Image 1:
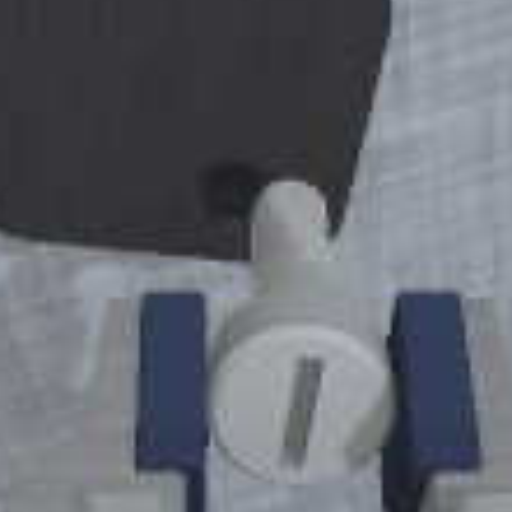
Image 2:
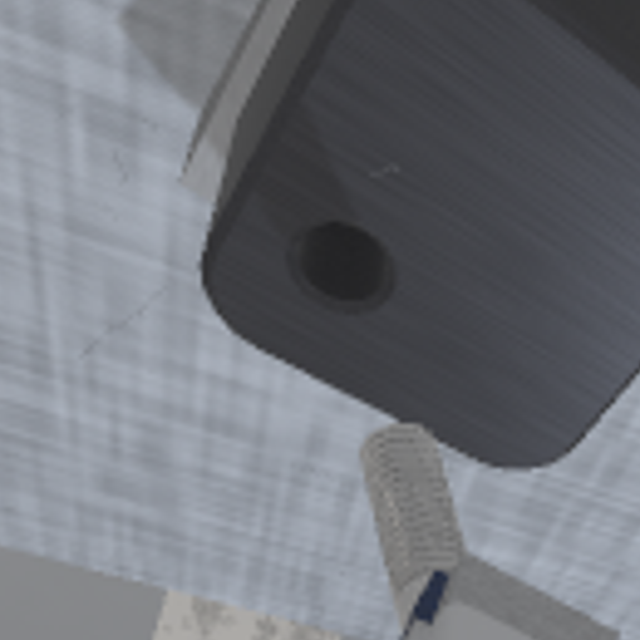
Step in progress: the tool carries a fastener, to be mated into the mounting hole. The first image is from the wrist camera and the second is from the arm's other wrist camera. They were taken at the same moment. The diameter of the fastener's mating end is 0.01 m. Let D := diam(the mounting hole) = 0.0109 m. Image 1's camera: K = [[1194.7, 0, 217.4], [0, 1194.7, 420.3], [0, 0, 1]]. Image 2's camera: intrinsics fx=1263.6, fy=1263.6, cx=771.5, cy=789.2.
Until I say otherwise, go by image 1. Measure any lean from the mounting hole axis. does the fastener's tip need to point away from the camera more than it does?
no
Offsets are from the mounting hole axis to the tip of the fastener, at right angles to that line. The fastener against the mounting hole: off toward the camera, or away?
toward the camera
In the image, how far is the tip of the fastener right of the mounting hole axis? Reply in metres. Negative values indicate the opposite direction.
0.0082
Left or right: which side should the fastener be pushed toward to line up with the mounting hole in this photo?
left
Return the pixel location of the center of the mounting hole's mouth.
(231, 194)
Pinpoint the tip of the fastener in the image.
(289, 212)
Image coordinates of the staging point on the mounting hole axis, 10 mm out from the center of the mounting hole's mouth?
(231, 234)
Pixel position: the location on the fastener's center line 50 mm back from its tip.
(300, 409)
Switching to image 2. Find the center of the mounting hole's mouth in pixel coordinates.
(342, 268)
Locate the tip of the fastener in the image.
(399, 450)
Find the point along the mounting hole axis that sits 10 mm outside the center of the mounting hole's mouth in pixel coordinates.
(335, 315)
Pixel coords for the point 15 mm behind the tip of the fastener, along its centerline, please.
(421, 539)
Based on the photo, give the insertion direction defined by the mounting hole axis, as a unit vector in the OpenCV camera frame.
[-0.11, -0.81, 0.57]
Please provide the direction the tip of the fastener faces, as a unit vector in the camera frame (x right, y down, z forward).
[-0.31, -0.84, 0.45]
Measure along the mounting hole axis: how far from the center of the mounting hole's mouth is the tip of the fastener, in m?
0.0200 m
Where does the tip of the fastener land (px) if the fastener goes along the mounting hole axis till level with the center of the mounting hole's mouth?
(407, 352)
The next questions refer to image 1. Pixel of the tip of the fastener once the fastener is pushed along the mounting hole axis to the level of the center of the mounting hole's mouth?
(285, 130)
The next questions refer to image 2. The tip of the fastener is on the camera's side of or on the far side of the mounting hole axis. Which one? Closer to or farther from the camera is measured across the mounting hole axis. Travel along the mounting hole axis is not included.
Far side
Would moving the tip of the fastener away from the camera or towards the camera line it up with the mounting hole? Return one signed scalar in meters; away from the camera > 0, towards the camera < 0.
-0.0104
